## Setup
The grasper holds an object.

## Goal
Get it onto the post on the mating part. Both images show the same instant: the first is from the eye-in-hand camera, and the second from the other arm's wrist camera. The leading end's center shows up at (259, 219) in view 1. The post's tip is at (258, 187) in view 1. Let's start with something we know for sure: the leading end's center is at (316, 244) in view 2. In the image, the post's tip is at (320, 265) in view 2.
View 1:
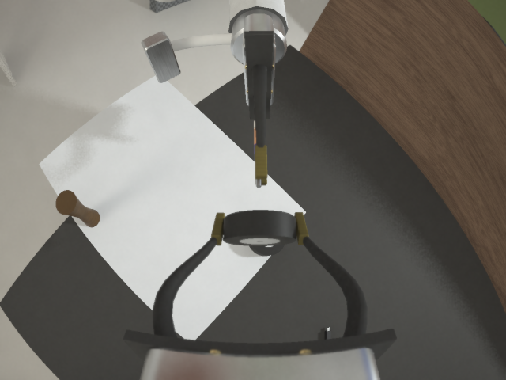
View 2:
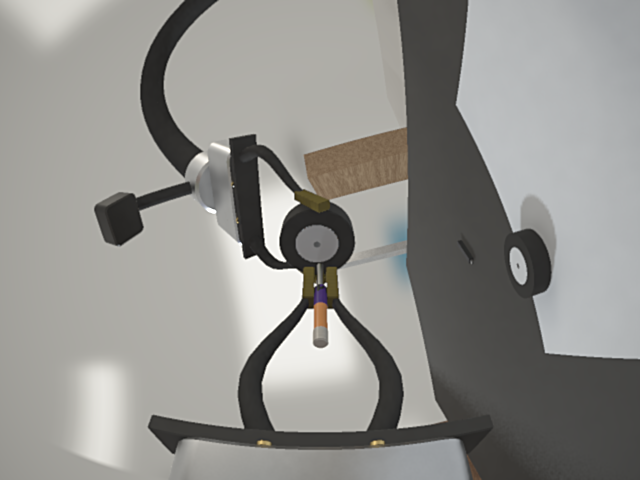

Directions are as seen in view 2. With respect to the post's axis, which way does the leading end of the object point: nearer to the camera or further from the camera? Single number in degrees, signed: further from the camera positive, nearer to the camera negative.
0
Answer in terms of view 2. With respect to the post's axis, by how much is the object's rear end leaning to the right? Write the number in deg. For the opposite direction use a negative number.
0
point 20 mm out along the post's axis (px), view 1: (258, 213)
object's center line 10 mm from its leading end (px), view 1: (259, 233)
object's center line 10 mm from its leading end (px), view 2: (317, 236)
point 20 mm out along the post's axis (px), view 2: (320, 247)
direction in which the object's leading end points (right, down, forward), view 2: [0.00, 0.50, -0.87]
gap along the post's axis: 24.5 mm
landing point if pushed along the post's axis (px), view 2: (316, 266)
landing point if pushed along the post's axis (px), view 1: (259, 186)
